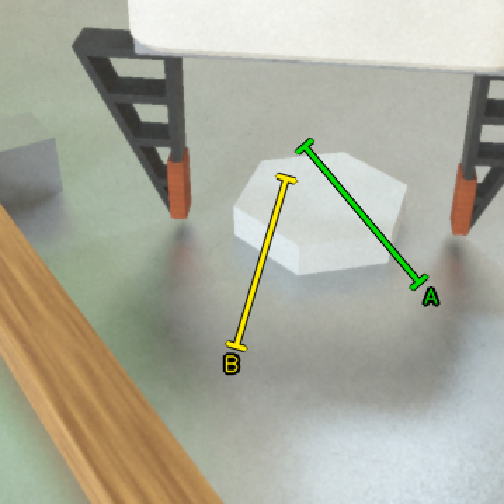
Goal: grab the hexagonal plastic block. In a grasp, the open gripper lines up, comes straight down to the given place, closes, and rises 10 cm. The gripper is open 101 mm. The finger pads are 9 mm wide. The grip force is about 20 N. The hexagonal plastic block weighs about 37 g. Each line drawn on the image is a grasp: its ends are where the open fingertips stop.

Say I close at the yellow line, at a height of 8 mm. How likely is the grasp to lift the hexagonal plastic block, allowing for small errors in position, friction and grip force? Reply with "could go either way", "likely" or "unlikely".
unlikely
